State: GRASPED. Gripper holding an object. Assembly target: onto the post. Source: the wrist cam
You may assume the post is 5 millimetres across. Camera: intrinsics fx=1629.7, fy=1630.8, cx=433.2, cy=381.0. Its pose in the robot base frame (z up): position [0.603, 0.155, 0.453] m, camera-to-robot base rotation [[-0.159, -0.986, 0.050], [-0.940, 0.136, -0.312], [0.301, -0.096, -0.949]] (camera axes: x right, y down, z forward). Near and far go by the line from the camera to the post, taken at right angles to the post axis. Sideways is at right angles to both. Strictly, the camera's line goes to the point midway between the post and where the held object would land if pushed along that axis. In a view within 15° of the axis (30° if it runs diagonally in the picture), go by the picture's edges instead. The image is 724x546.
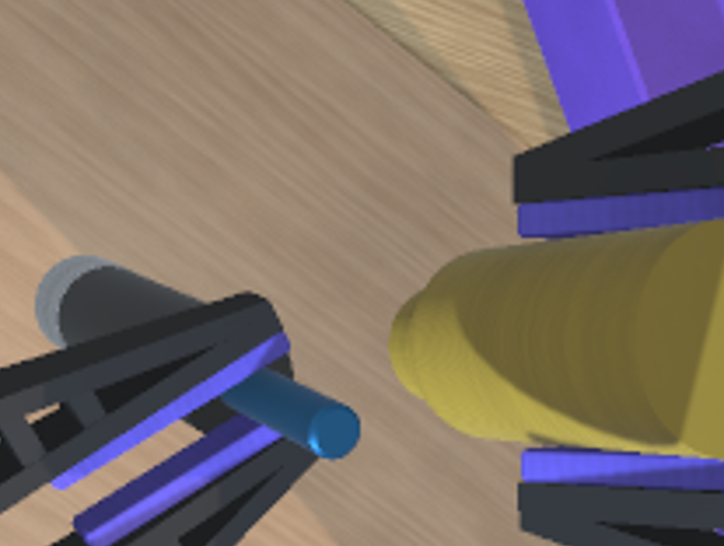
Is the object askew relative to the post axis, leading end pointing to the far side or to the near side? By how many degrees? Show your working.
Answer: Leading end at (439, 344)
30 mm back along its center line: (653, 340)
If it were straight, that would be at (660, 423)
The difference has a component of 34.4 px to the near side
At about 12.31 px/mm, that's 34.4 / 12.31 = 2.8 mm
Its rear end leans asin(2.8 / 30) = 5° that way, so its leading end points to the far side
Answer: 5 deg to the far side
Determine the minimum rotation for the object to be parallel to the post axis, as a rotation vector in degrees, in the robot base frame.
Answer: [1, -10, -1]
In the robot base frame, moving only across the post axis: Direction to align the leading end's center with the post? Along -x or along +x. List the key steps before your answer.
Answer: Move toward the bottom of the picture ≈ 10.1 mm, along [-0.84, 0.50, -0.19]
Move to the far side ≈ 0.5 mm, along [-0.44, -0.85, -0.28]
x: 10.1 × -0.84 + 0.5 × -0.44 = -8.7 mm
Answer: -x
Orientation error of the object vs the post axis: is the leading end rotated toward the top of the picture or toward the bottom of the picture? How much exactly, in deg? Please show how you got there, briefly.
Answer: Leading end at (439, 344)
30 mm back along its center line: (653, 340)
If it were straight, that would be at (660, 423)
The difference has a component of 71.6 px toward the top of the picture
At about 15.46 px/mm, that's 71.6 / 15.46 = 4.6 mm
Its rear end leans asin(4.6 / 30) = 9° that way, so its leading end points toward the bottom of the picture
Answer: 9 deg down
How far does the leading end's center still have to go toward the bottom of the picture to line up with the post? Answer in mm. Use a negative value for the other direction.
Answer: 10.1
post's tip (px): (337, 432)
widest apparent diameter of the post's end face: 47 px
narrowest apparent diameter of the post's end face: 41 px
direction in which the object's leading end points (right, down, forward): [-0.46, -0.01, 0.89]
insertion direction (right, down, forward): [-0.48, -0.19, 0.86]
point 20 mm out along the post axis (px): (449, 489)
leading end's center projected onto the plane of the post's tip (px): (379, 323)
